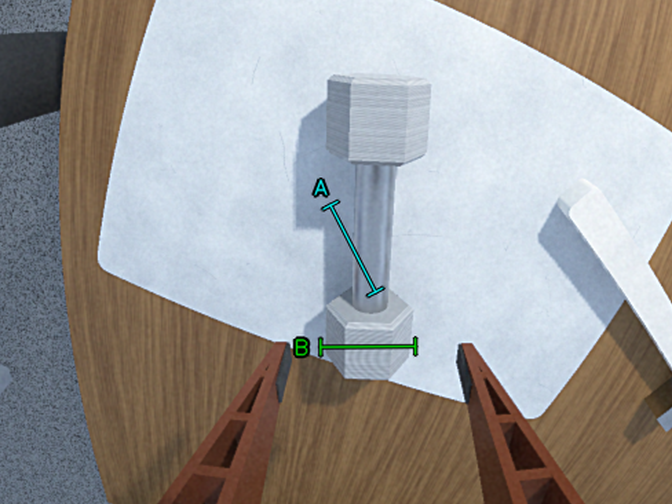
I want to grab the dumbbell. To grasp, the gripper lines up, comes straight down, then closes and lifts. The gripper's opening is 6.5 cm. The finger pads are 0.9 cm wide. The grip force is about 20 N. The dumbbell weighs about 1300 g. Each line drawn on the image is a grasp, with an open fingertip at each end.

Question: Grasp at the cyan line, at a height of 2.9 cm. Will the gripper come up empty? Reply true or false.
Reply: true
